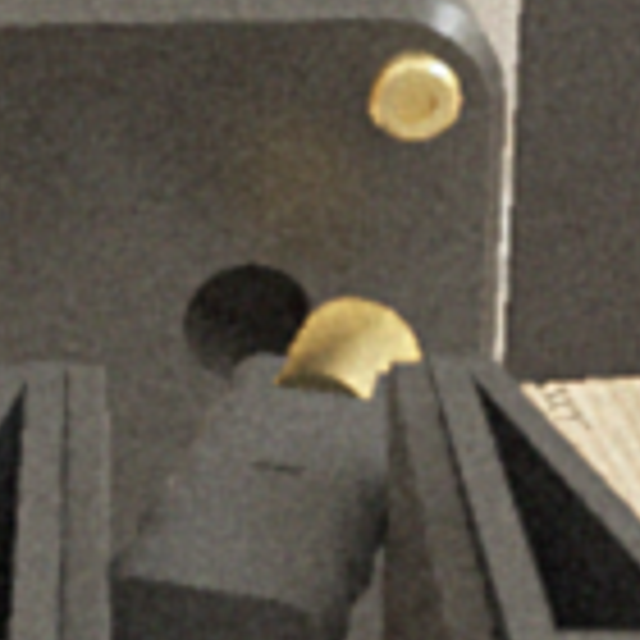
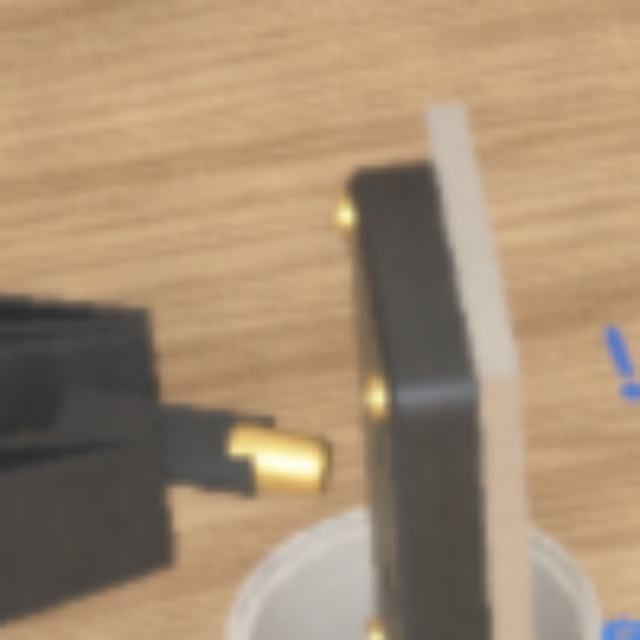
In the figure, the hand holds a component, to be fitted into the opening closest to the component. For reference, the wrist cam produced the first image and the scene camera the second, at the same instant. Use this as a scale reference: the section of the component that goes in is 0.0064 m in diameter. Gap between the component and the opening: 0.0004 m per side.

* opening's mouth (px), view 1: (249, 323)
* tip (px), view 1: (362, 349)
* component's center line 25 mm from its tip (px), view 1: (233, 589)
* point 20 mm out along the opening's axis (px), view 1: (288, 522)
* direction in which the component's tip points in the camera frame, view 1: [0.30, -0.23, 0.93]
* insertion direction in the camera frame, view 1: [-0.06, -0.28, 0.96]
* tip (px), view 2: (326, 468)
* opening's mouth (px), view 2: (379, 438)
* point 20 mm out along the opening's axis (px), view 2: (189, 461)
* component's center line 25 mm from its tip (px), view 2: (94, 430)
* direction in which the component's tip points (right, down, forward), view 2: [0.97, 0.15, -0.17]
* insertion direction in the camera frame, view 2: [0.99, -0.12, 0.08]
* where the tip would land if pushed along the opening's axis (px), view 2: (385, 461)
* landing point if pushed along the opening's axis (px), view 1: (347, 295)

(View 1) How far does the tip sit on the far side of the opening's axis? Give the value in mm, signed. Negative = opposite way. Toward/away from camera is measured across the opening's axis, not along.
-0.3

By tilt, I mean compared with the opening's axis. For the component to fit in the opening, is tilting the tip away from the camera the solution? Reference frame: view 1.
No

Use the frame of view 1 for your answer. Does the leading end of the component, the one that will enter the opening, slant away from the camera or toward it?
away

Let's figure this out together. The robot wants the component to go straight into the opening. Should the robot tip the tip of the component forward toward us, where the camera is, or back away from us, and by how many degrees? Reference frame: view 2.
Back away from us, 14 degrees.
